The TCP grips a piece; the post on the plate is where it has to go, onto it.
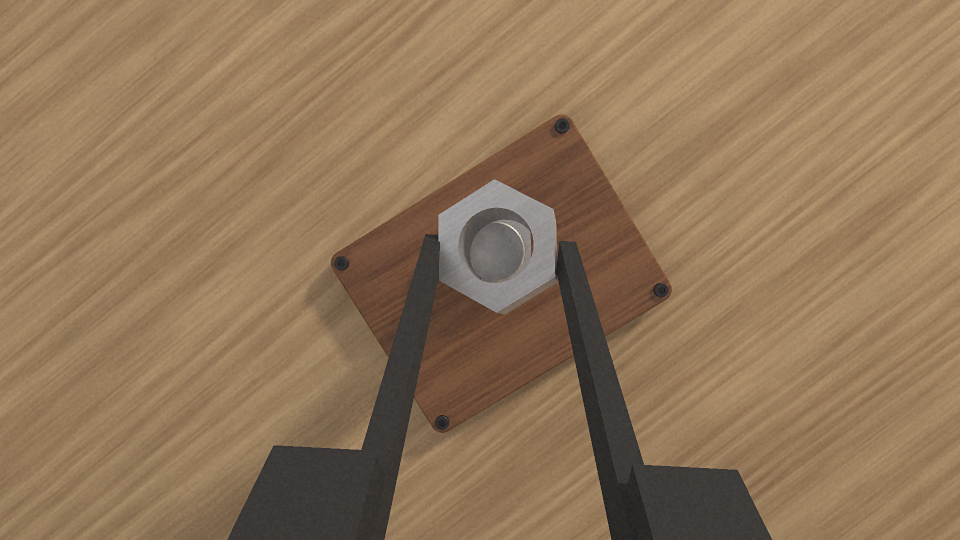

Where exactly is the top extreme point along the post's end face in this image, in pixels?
(494, 222)
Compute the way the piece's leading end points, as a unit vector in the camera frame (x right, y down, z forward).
[0.18, 0.11, 0.98]
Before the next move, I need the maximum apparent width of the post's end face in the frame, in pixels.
58 px
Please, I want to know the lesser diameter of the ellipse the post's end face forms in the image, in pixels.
57 px
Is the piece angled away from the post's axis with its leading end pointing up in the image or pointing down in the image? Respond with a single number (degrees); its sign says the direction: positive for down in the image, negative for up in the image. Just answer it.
+10
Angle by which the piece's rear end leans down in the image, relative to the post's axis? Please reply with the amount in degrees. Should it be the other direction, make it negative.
-10
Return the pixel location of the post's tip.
(494, 251)
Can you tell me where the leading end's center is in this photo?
(503, 253)
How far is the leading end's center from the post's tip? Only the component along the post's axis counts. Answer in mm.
Hard to tell from nearly end-on: about 0 to 9 mm. A look from the side would settle it.
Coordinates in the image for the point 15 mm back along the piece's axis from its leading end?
(496, 246)
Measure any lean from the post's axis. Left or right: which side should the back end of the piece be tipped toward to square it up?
Right
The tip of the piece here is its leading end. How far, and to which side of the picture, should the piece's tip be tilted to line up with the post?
10° to the left
